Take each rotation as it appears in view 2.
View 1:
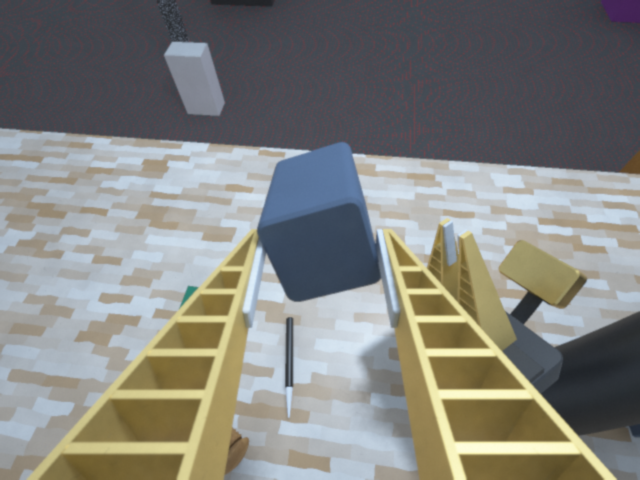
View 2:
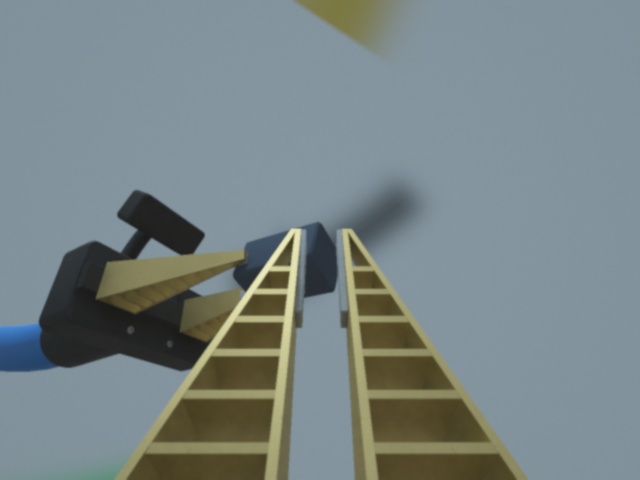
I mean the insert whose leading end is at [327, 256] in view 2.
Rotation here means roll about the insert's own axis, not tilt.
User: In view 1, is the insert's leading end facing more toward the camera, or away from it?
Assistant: Away
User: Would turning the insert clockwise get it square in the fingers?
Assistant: No
